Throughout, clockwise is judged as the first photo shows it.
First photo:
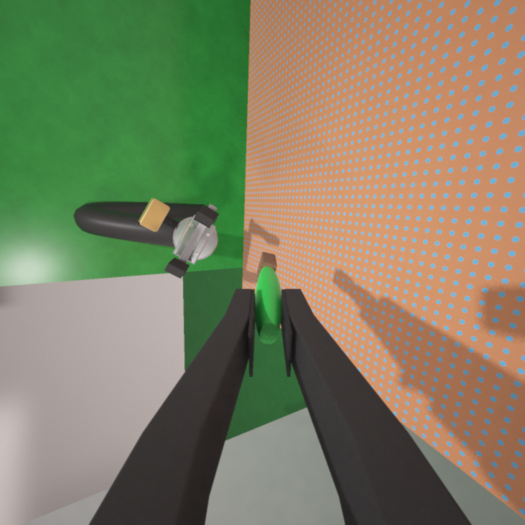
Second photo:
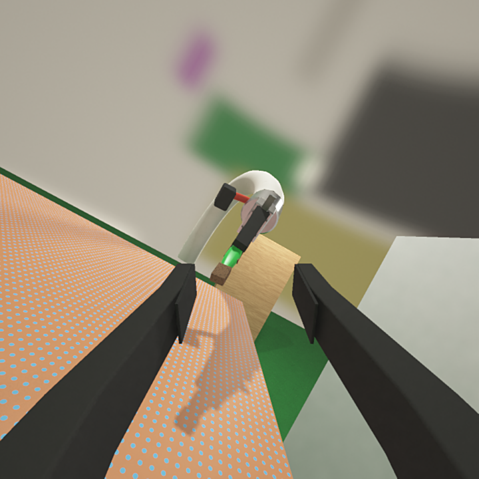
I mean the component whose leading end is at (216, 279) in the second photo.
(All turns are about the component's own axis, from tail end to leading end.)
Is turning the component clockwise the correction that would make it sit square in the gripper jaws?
no
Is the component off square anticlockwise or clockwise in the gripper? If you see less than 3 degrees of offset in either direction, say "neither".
clockwise
